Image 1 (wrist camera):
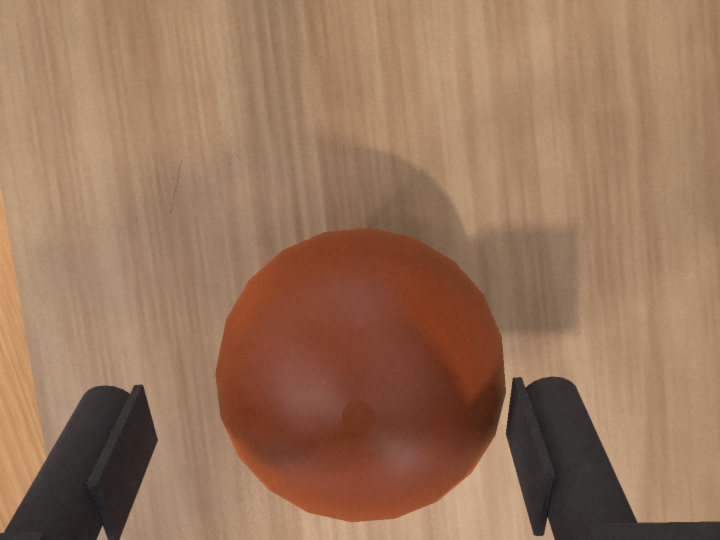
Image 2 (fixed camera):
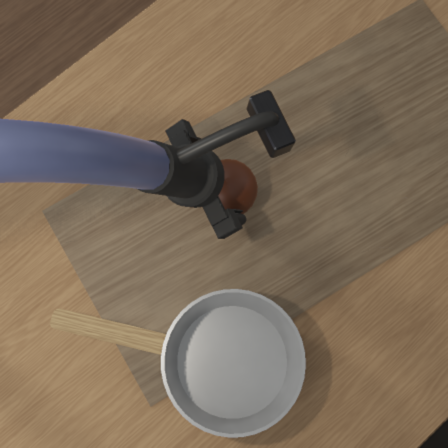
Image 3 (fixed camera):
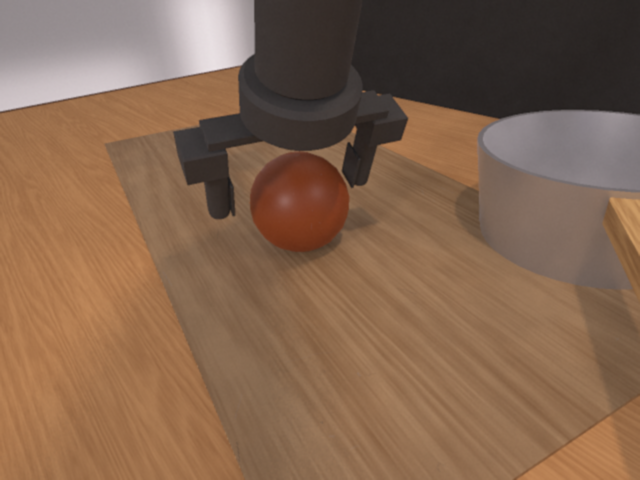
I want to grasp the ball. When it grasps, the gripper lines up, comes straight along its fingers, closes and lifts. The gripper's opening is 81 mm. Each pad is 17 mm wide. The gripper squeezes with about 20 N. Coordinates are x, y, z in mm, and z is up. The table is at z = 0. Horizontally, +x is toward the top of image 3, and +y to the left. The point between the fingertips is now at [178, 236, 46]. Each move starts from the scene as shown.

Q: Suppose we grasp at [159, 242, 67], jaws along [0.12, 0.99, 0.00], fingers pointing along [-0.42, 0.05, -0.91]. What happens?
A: The fingers miss it, and close on air.

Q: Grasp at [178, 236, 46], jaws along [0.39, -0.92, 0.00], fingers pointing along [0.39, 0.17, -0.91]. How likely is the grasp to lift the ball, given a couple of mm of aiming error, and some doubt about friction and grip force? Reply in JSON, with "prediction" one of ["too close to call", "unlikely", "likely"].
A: {"prediction": "too close to call"}

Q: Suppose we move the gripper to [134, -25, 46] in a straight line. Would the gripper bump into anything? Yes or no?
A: Yes
